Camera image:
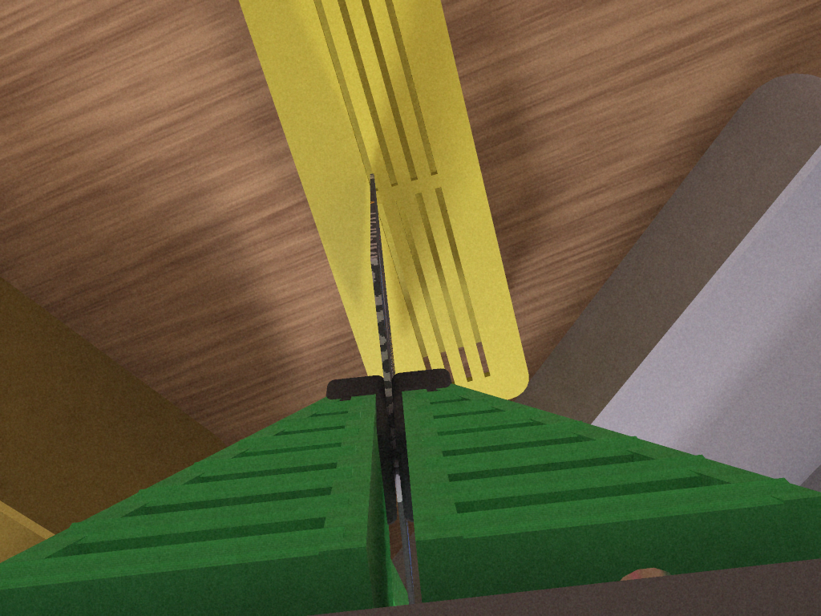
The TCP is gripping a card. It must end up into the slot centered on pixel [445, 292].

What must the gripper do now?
Swing the card's back end 9° away from the camera, pivoting on its leading end. Turn it 10° counterclockwise, as seen from its back end. Move the card 14.7 mm right and 7.9 mm away from the camera. Then slide it straight in.
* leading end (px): (384, 285)
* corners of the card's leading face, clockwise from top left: (370, 179), (374, 179), (396, 382), (392, 382)
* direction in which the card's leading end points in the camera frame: [-0.05, -0.29, 0.96]
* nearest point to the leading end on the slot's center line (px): (448, 302)
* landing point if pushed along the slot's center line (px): (383, 275)
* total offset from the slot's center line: 16.7 mm
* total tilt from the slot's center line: 9°
